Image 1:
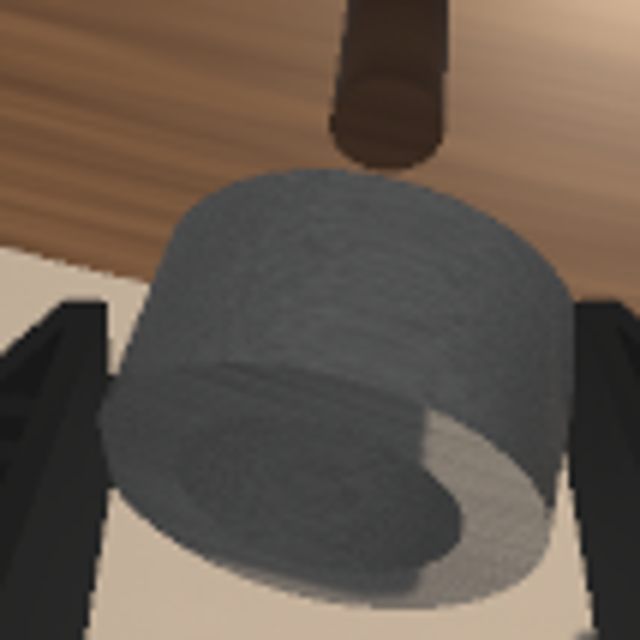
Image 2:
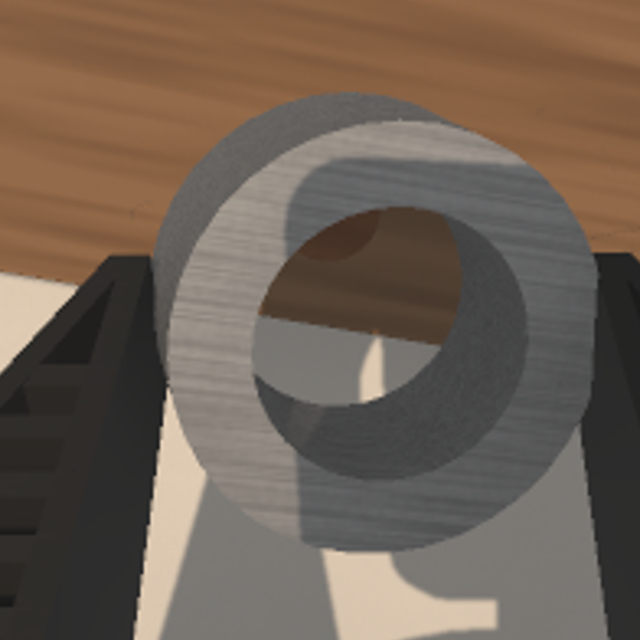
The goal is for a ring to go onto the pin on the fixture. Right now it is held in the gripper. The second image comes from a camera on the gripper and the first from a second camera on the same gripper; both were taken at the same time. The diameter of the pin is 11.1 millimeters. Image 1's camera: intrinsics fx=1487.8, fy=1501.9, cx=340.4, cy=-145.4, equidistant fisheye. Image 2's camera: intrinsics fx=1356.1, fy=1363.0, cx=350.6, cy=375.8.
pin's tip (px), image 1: [387, 127]
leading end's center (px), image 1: [369, 313]
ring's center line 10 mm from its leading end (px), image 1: [342, 410]
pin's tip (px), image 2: [329, 213]
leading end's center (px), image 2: [343, 289]
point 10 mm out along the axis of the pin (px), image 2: [334, 245]
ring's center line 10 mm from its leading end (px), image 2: [368, 318]
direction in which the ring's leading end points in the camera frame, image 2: [-0.21, -0.31, 0.93]
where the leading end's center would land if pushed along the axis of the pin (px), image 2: [329, 205]
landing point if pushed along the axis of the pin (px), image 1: [386, 135]
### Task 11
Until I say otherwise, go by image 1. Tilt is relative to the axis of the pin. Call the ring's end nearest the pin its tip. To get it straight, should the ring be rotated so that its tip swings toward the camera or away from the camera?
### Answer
Away from the camera
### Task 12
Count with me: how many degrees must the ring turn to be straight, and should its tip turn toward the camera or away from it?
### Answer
8 degrees, away from the camera.
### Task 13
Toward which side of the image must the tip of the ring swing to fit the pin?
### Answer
Left
